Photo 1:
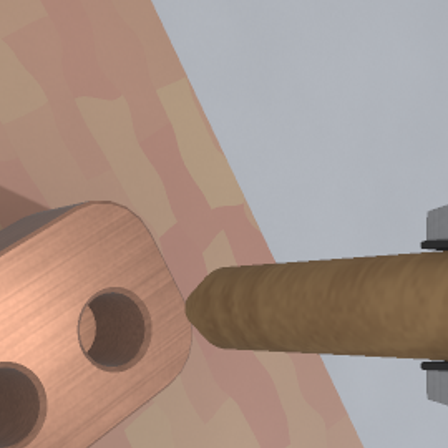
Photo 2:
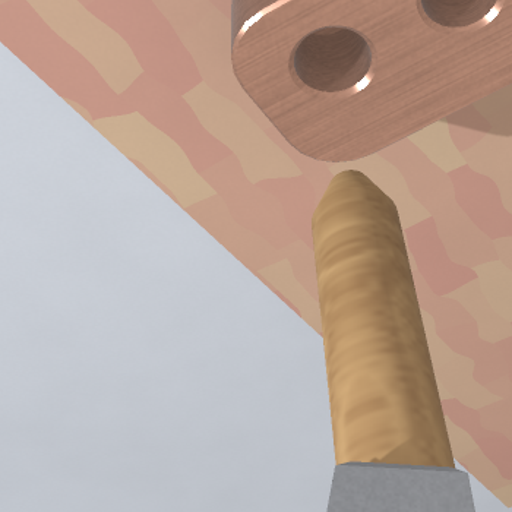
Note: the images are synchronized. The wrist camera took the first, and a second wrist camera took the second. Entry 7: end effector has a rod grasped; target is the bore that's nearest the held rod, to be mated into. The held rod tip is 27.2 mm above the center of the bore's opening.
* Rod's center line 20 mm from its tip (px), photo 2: [365, 287]
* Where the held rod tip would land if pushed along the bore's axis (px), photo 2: [332, 81]
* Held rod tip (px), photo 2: [349, 184]
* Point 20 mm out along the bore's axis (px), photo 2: [345, 135]
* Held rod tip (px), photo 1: [200, 308]
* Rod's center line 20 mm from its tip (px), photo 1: [280, 307]
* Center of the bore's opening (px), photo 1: [115, 329]
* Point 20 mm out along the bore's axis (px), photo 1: [174, 331]
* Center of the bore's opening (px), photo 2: [333, 63]
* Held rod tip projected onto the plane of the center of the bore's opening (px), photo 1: [116, 309]

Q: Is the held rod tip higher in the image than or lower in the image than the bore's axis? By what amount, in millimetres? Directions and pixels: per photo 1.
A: 3.8 mm higher

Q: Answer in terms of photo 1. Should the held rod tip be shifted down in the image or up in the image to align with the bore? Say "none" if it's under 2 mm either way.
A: Down

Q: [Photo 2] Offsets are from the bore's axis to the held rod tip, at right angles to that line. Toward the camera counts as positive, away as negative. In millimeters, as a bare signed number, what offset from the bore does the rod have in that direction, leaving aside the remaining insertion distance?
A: -3.7

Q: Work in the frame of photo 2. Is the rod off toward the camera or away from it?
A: away
